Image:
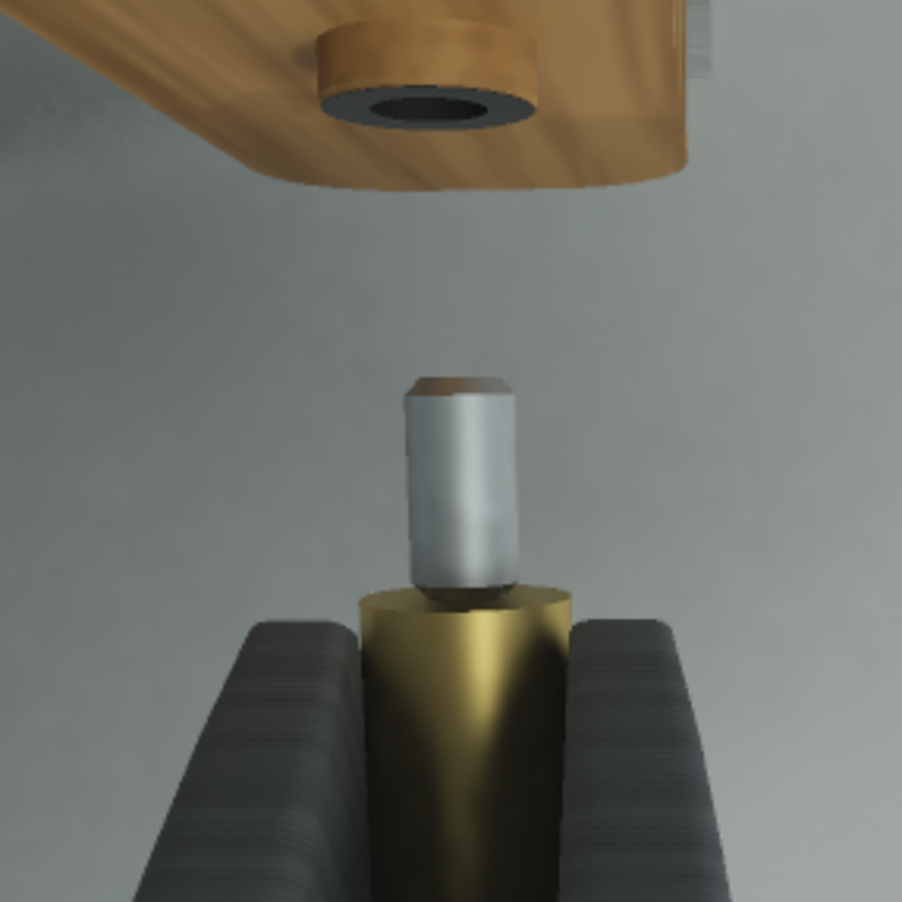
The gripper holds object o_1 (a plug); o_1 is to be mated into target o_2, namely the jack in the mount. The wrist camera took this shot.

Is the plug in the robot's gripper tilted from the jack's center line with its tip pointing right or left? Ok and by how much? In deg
Left, 1°
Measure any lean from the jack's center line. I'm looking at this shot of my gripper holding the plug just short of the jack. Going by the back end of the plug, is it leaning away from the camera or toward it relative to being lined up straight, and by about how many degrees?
Away from the camera, 3°
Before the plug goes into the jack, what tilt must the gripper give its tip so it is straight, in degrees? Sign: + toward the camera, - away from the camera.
-3°
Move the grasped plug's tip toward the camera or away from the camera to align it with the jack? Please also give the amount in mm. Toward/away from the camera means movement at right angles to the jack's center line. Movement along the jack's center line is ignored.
Away, 5.5 mm
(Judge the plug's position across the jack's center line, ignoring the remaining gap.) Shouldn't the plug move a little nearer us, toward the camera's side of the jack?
No
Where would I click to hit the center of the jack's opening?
[429, 108]
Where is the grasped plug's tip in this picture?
[459, 377]
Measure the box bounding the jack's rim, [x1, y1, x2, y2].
[369, 96, 487, 120]
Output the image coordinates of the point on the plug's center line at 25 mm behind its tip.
[474, 861]
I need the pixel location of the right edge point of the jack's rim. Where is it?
[487, 109]
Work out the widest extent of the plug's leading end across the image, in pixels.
78 px
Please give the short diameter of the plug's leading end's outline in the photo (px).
1 px
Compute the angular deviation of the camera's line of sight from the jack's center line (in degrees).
79°
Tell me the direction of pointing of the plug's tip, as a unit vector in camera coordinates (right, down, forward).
[-0.01, -0.98, -0.20]
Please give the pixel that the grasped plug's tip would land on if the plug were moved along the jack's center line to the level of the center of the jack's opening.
[452, 85]
